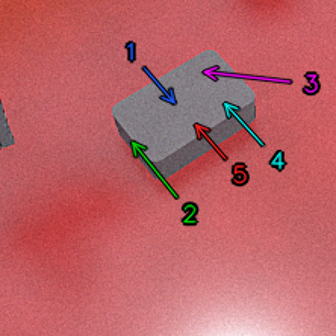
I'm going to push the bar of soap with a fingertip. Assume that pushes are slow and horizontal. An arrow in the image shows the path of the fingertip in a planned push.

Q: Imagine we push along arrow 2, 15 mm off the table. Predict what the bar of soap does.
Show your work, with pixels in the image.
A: The push goes from (176, 197) to (133, 142).
In the image, it goes mostly up.
The center of mass is at (185, 113).
The push's line passes left of the center of mass.
Pushing up, left of the center of mass, turns it clockwise.
Answer: It slides, and turns clockwise by about 35° (seen from above).
